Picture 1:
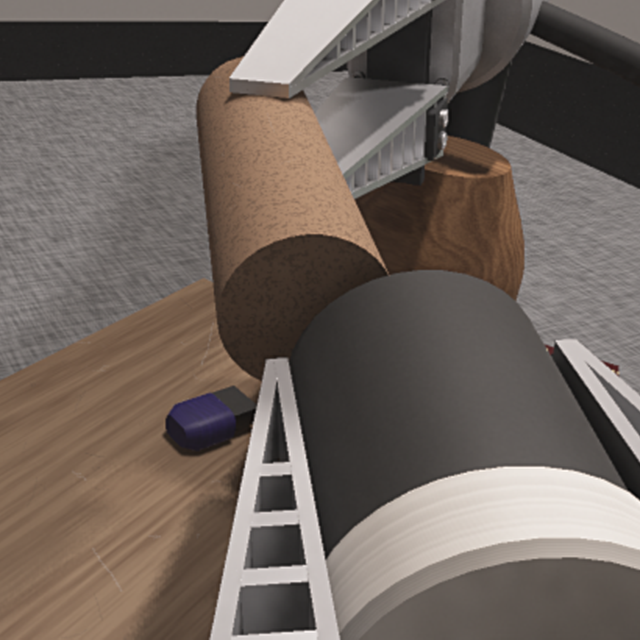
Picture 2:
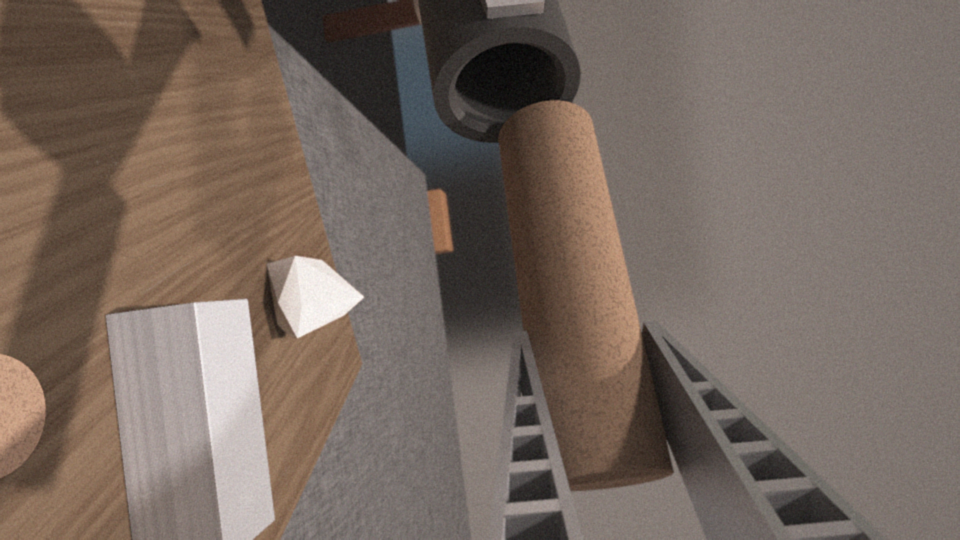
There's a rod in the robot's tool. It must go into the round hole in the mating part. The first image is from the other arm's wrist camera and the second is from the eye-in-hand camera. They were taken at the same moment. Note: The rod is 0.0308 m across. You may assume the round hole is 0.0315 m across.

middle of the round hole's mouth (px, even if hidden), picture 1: [412, 377]
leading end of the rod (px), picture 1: [307, 315]
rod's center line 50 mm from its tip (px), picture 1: [274, 195]
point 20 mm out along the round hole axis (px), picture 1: [389, 311]
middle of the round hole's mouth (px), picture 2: [507, 91]
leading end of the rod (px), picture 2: [545, 135]
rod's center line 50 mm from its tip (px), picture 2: [569, 269]
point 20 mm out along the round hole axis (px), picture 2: [519, 141]
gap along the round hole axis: 3 mm
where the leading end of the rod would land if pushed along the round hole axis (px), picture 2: [543, 129]
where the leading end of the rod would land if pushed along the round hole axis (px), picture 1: [308, 324]
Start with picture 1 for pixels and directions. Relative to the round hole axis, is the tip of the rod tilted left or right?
right
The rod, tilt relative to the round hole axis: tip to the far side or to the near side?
near side
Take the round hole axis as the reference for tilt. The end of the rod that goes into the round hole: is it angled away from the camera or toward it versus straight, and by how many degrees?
Toward the camera, 3°
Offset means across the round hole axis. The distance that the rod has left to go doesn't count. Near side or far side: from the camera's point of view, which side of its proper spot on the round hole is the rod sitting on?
Near side
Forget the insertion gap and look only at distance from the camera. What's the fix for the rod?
Move it away from the camera.
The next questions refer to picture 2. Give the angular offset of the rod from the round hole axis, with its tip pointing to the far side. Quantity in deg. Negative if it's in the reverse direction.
0
